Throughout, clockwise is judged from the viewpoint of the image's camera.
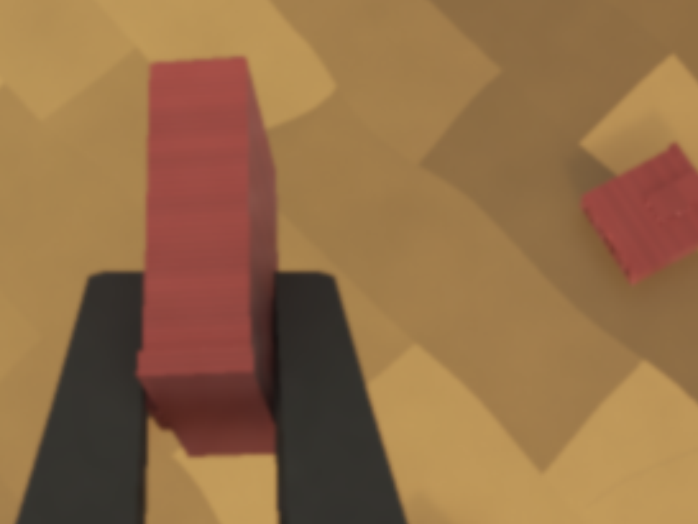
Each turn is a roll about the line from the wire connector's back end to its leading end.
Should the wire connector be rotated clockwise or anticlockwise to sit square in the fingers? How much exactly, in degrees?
8° clockwise
